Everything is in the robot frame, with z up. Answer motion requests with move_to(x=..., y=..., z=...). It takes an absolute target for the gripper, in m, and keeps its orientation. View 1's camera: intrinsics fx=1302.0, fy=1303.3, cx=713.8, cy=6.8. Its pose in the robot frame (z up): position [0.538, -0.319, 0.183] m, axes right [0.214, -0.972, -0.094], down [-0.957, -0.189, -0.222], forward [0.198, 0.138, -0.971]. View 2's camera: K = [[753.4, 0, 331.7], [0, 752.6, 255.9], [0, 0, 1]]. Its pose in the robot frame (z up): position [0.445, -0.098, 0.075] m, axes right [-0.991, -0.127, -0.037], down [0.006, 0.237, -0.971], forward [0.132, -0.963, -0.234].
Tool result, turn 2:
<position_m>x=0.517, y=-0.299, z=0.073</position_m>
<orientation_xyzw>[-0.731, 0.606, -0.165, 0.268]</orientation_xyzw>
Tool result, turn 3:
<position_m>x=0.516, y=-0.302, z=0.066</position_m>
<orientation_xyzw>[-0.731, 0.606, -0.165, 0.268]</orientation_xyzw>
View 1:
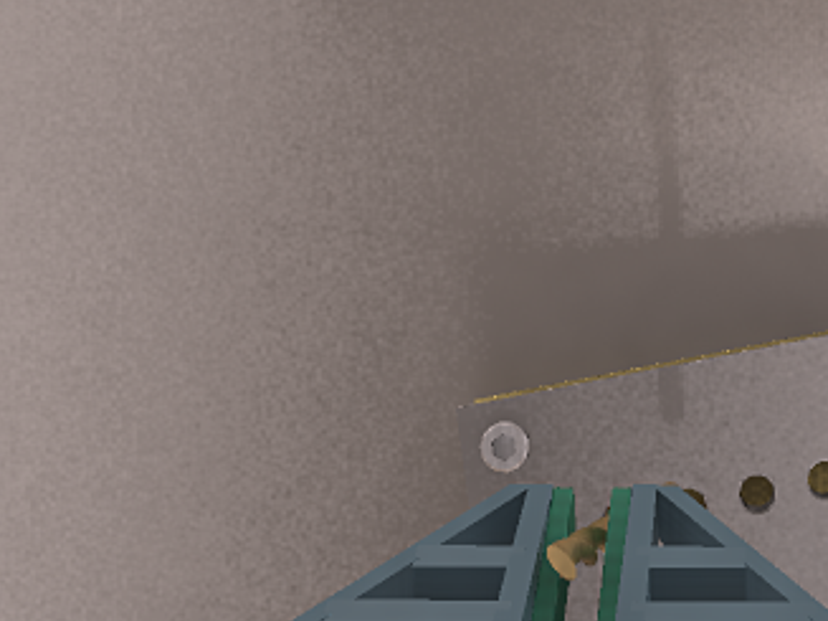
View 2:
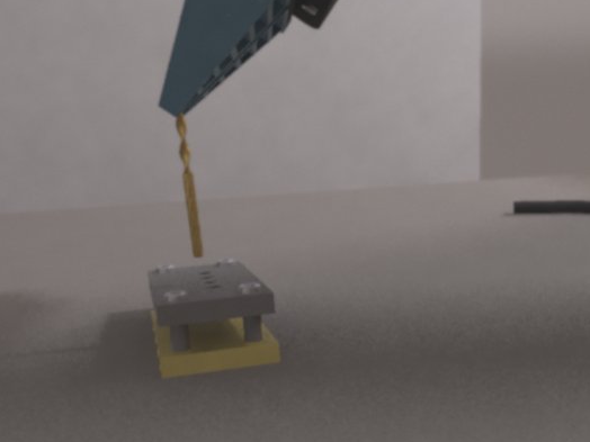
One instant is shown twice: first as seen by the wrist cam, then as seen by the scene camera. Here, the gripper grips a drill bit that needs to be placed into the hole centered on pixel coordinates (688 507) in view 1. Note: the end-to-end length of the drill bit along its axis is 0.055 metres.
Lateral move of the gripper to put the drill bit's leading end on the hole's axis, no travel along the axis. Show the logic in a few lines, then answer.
Now at x=0.516, y=-0.302, z=0.066
Move by x=-0.002, y=-0.002, z=0.000
x: 0.516 - 0.002 = 0.514
y: -0.302 - 0.002 = -0.304
z: 0.066 + 0.000 = 0.066
Final answer: move_to(x=0.514, y=-0.304, z=0.066)

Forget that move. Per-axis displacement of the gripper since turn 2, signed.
x=-0.001, y=-0.003, z=-0.007
